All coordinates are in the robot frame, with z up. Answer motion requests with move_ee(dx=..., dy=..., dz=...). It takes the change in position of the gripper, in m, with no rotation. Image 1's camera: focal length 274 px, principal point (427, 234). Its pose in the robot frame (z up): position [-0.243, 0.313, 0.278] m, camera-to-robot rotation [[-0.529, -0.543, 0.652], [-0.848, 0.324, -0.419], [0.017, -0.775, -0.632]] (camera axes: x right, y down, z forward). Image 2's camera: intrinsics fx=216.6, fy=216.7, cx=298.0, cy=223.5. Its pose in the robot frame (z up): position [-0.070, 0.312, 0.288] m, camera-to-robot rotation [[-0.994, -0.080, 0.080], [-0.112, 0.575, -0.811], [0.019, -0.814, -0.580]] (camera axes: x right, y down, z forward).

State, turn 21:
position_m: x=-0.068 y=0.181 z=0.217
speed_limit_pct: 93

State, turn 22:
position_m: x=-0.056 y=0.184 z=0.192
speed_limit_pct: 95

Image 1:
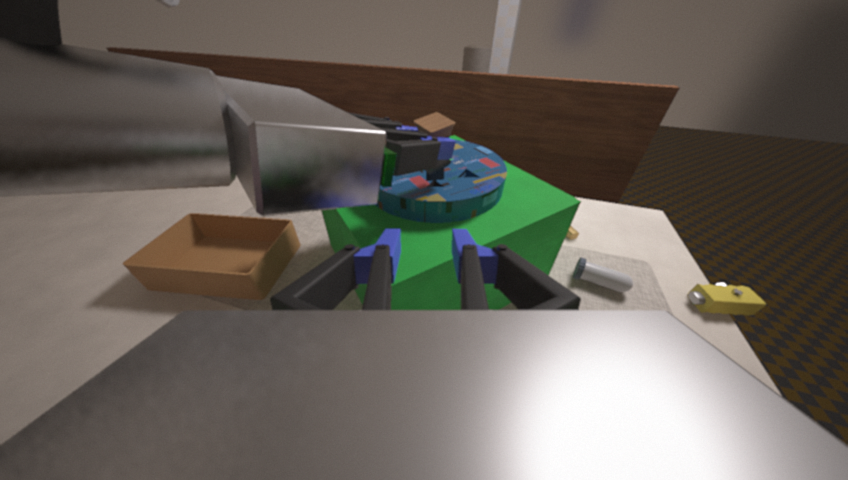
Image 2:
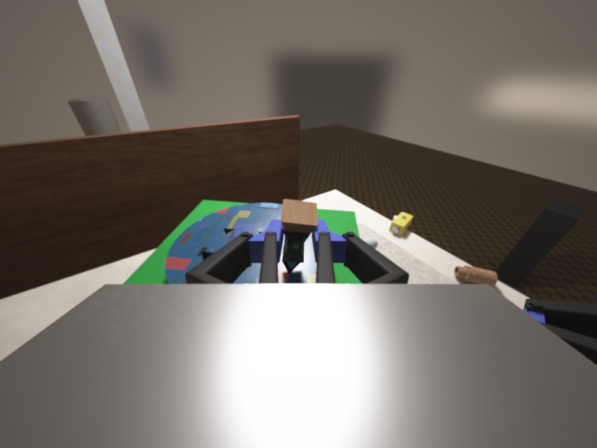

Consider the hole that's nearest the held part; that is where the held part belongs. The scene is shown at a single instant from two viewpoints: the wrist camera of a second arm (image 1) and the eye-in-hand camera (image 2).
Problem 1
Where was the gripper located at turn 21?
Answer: x=-0.068 y=0.181 z=0.217
